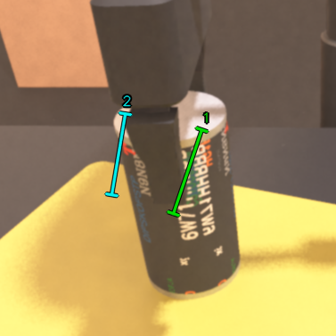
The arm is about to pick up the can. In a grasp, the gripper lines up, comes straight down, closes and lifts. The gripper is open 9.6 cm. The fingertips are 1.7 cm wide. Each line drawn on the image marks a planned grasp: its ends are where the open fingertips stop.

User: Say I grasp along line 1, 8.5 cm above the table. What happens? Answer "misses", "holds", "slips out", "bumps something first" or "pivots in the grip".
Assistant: holds
